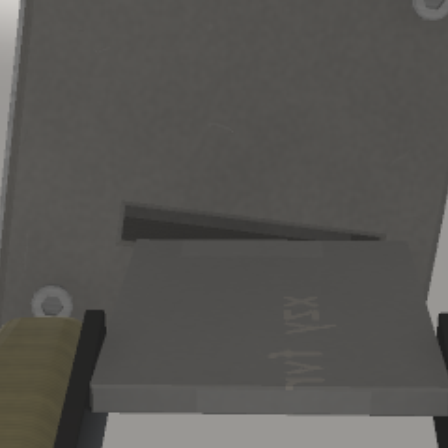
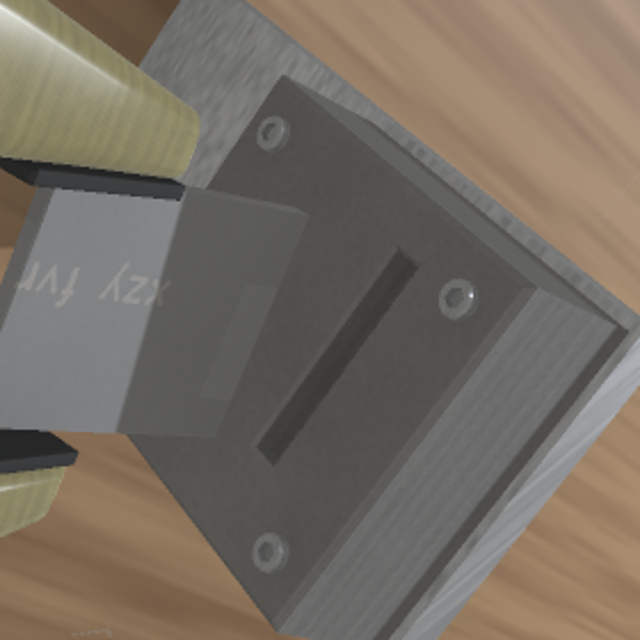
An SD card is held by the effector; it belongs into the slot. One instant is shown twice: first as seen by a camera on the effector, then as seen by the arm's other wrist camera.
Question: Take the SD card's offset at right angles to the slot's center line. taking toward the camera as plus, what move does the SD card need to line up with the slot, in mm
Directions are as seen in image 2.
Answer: +1 mm

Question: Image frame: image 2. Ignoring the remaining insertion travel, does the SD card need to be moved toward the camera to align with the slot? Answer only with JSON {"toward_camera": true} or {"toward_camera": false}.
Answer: {"toward_camera": true}

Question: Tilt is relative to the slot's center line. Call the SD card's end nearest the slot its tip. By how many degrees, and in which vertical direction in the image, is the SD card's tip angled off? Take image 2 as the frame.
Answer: 9° up

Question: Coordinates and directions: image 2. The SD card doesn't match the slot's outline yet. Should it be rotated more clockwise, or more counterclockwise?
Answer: It should be rotated more clockwise.

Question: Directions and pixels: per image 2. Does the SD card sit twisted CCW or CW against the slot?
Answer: It sits twisted 9° CCW.

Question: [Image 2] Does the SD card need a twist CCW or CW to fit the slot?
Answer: It needs a 9° twist CW.

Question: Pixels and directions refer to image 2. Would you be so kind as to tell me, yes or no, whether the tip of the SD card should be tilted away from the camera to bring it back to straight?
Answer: No

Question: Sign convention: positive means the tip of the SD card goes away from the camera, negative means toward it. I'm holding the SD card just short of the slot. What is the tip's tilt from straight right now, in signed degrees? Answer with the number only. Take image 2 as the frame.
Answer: 4
